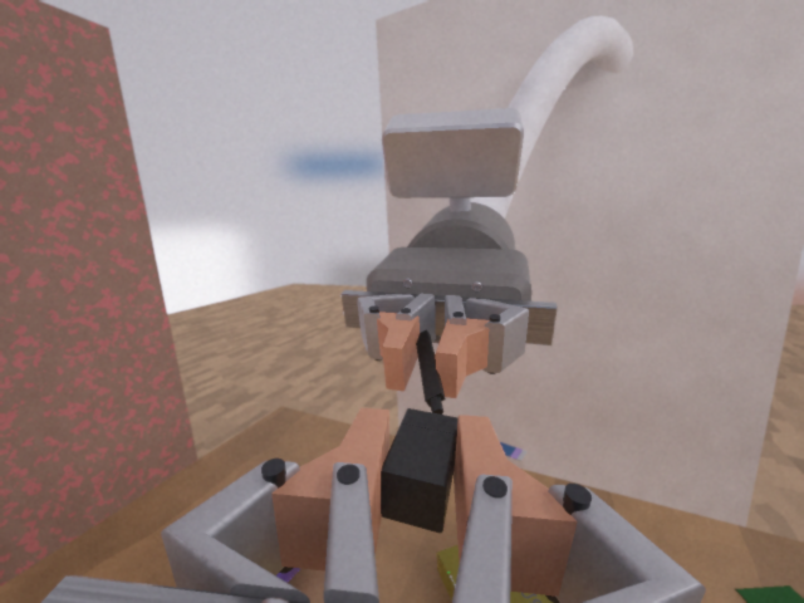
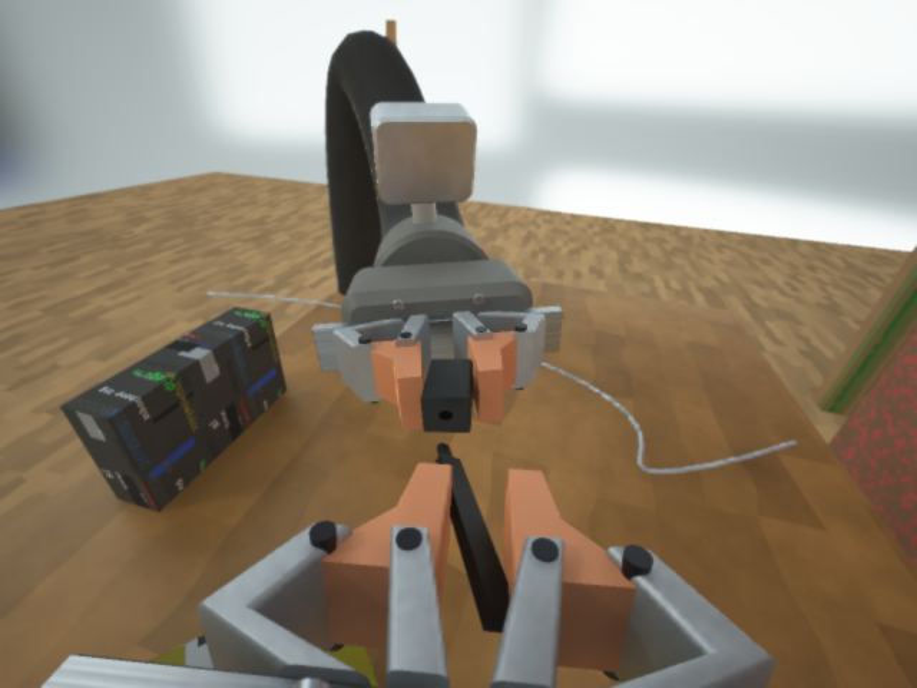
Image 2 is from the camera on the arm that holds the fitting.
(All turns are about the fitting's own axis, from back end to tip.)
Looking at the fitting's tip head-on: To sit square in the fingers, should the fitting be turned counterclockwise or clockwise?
clockwise
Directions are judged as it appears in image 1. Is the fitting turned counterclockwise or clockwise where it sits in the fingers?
counterclockwise
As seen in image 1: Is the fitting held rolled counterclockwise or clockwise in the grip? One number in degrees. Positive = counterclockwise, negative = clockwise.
27
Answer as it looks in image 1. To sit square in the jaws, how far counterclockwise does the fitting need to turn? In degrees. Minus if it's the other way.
-27
